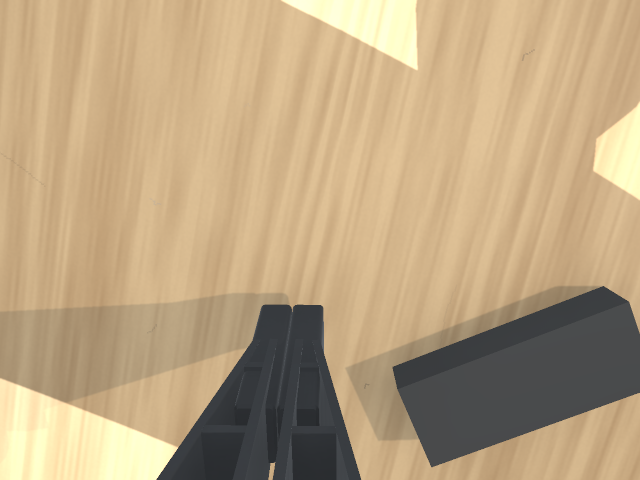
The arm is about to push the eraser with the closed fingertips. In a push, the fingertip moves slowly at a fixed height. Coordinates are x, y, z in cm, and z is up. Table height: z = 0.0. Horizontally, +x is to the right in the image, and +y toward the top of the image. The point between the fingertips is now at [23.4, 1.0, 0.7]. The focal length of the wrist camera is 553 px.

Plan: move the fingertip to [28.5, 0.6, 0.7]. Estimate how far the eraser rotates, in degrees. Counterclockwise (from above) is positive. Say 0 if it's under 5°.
0

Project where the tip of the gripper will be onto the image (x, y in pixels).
[517, 348]
